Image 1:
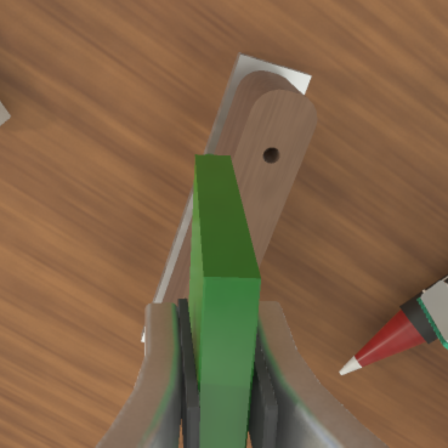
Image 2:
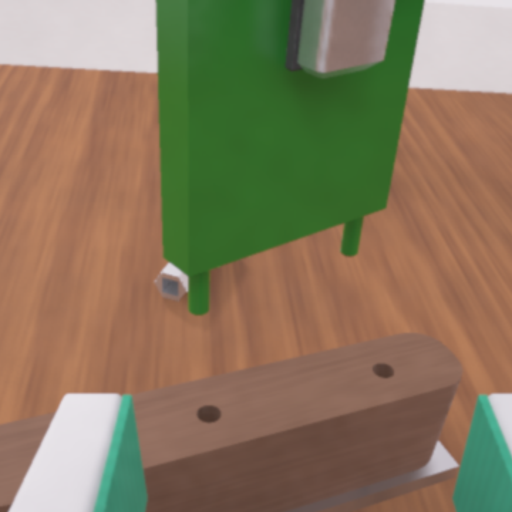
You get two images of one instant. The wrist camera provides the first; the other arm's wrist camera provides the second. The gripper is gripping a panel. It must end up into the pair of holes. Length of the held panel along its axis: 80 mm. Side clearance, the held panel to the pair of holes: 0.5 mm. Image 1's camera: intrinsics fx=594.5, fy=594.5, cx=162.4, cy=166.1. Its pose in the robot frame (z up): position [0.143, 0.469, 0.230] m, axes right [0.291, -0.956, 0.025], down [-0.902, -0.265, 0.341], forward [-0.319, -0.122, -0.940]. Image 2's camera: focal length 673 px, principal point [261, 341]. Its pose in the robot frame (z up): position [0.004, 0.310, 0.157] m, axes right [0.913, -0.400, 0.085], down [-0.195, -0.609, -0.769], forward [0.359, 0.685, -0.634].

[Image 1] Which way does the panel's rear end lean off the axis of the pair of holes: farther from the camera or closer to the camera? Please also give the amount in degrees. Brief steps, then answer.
If it were straight, the panel would be seen about 27° from end-on
It's seen about 26° from end-on
Its rear end leans 27 - 26 = 1° closer to the camera, so its tip points farther from the camera
Answer: 1° closer
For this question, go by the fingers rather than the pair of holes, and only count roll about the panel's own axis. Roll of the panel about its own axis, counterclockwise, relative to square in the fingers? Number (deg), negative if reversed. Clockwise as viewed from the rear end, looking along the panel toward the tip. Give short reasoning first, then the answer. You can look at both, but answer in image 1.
Across its tip, its midline runs from [198, 233] to [213, 234]
Square in the fingers, that would run from [198, 233] to [213, 233]
So it's rolled about 1° clockwise
Answer: -1
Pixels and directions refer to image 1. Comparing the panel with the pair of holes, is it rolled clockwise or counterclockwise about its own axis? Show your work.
Across its tip, its midline runs from [198, 233] to [213, 234]
Matched to the pair of holes, that would run from [198, 231] to [212, 235]
So it's rolled about 16° counterclockwise
Answer: Counterclockwise
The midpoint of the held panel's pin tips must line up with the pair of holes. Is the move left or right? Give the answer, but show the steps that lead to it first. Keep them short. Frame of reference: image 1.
Tip at [205, 233], pair of holes at [247, 218]
Gap along the axis ≈ 21.5 mm
Pushed straight in, it lands at [199, 205]
Its miss has a component of 42.0 px left
Scale that way ≈ 2.92 px/mm
Offset = 42.0 / 2.92 = 14.4 mm
Answer: Right
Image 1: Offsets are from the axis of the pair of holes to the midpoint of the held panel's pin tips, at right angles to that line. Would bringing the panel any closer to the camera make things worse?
Yes
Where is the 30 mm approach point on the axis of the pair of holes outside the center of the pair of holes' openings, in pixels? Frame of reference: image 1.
[263, 260]
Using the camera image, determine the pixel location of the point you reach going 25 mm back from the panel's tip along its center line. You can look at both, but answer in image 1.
[209, 274]
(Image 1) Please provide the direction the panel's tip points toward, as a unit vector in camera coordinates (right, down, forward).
[0.03, -0.33, 0.95]
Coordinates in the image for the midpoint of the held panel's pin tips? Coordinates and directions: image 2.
[279, 280]
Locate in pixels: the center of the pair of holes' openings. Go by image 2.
[300, 391]
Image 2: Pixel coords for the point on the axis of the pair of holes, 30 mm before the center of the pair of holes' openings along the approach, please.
[317, 291]
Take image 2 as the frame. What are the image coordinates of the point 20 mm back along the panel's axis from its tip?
[286, 204]
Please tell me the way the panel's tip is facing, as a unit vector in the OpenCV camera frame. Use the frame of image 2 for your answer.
[-0.06, 0.80, 0.59]
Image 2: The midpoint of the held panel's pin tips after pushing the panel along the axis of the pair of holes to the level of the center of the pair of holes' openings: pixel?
[271, 347]
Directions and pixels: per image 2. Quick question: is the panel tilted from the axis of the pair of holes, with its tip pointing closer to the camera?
Yes
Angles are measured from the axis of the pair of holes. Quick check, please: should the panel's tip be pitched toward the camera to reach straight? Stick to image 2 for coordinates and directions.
No
